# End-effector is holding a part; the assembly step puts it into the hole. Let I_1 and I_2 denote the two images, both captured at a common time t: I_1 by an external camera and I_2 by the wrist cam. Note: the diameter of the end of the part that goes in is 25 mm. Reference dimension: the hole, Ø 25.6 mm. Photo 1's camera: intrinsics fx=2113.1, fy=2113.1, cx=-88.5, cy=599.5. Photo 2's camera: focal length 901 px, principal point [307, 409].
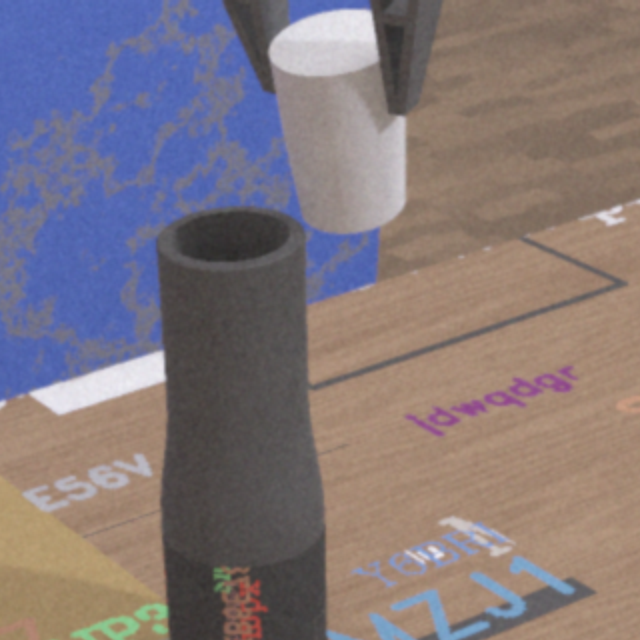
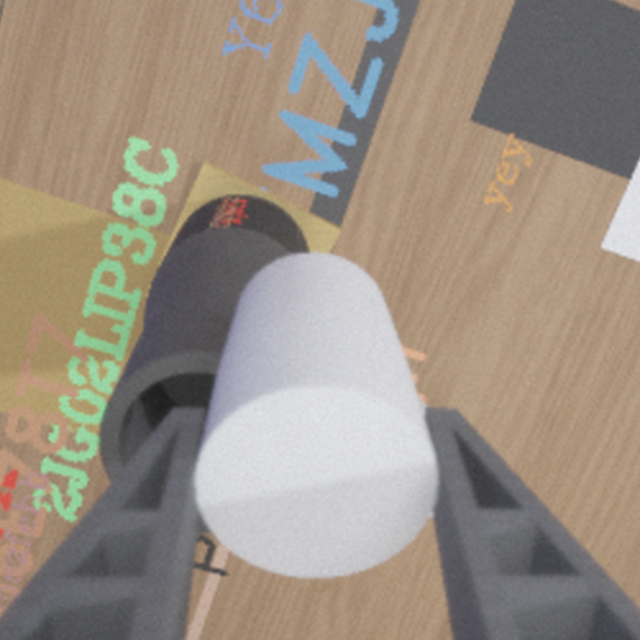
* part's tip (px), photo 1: [352, 204]
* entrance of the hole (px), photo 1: [230, 236]
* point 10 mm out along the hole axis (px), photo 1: [228, 193]
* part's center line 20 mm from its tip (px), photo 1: [343, 123]
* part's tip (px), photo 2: [311, 322]
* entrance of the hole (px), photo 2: [200, 448]
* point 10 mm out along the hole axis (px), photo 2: [193, 478]
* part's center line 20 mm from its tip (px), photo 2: [314, 396]
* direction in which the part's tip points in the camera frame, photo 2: [-0.01, -0.55, 0.84]
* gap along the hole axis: 2 mm
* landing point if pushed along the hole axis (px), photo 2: [311, 318]
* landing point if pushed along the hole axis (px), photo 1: [352, 213]
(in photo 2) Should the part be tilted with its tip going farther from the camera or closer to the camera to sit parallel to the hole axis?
farther
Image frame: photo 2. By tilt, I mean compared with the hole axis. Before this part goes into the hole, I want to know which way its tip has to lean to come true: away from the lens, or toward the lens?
Away from the lens
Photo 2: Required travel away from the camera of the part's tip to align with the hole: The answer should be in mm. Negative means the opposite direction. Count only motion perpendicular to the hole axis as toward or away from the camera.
23
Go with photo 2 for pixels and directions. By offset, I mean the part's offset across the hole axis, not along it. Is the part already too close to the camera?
Yes
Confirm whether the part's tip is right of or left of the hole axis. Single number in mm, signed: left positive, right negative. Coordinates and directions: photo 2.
-14
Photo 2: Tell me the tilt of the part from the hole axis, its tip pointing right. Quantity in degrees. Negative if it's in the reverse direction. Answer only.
-1
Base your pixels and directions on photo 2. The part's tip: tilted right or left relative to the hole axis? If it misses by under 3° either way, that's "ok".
ok
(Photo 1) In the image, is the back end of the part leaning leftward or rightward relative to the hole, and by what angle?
Leftward, 5°
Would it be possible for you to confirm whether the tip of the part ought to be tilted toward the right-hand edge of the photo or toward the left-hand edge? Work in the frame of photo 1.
It ought to be tilted toward the left-hand edge.
